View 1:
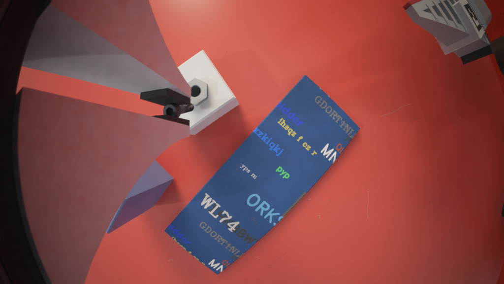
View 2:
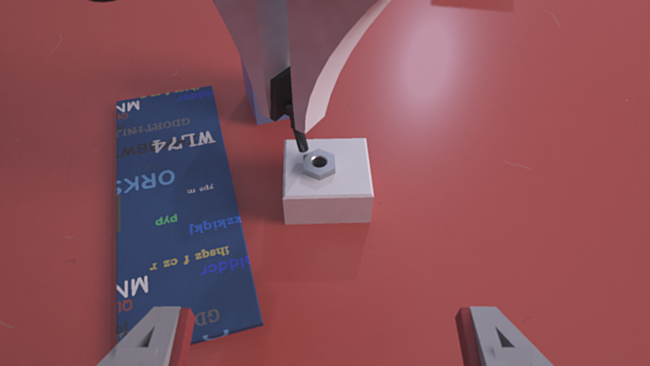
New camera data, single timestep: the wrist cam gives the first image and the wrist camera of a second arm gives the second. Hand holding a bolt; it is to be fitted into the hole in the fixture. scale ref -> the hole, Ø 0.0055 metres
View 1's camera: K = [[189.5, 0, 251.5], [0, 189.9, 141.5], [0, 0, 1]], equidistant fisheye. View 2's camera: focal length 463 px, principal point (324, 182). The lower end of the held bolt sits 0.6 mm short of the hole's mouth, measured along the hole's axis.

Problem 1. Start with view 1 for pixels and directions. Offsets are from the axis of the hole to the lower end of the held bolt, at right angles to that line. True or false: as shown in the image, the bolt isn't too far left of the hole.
False

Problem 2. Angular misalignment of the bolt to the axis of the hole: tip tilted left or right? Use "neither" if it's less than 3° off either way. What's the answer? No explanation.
neither

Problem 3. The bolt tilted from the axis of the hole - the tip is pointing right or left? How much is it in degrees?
right, 2°

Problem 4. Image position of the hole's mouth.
(194, 91)

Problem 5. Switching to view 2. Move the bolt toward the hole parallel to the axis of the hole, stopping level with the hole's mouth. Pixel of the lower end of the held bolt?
(303, 150)

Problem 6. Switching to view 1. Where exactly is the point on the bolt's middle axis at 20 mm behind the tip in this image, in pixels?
(170, 111)

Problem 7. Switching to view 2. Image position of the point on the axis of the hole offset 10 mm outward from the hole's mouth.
(319, 141)

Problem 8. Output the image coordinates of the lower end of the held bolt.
(303, 149)

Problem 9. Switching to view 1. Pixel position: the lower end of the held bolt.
(190, 107)

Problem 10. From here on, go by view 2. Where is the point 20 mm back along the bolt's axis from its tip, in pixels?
(291, 103)

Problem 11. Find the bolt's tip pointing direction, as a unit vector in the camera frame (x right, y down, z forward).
[0.19, 0.75, 0.63]

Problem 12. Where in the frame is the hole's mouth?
(319, 161)

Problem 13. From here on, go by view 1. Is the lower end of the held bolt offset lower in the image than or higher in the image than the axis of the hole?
lower

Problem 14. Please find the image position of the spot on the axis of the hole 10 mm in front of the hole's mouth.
(187, 85)

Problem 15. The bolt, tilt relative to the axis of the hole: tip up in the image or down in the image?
up

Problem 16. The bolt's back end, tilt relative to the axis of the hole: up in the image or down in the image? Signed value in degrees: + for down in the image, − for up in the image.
14

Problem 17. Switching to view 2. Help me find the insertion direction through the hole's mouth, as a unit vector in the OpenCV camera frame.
[-0.01, 0.65, 0.76]

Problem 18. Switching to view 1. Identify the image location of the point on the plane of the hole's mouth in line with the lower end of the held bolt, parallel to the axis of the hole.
(190, 107)

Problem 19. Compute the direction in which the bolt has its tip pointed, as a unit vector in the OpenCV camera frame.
[0.06, -0.25, 0.97]
